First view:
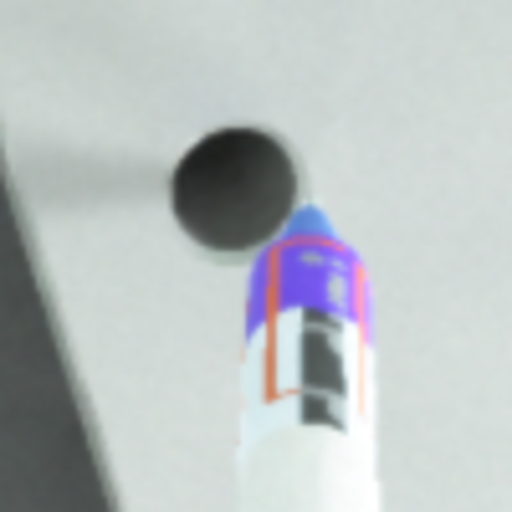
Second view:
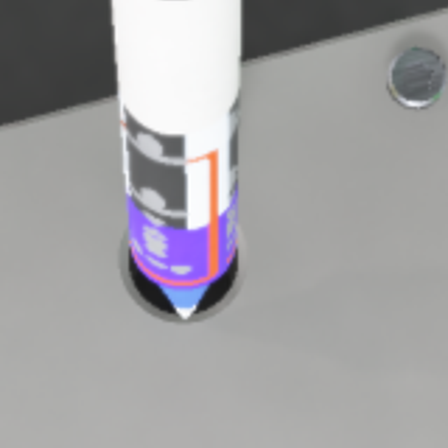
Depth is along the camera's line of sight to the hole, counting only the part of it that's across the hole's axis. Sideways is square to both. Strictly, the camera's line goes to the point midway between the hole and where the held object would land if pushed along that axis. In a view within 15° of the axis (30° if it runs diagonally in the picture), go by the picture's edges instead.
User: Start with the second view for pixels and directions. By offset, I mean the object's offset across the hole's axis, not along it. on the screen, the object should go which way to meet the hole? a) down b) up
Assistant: b
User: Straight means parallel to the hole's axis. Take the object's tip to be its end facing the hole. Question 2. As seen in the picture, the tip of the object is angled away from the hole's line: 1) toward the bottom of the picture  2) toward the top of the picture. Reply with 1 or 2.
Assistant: 1
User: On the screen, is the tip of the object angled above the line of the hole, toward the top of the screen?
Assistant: No
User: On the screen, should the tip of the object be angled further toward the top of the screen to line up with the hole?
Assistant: Yes
